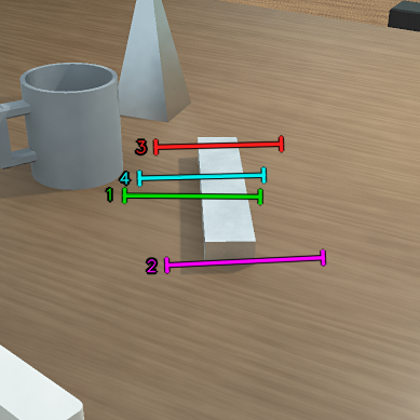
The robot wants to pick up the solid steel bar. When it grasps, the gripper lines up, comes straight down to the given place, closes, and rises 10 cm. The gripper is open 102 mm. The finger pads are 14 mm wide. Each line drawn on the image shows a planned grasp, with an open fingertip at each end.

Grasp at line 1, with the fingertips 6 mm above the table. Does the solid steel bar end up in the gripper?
Yes
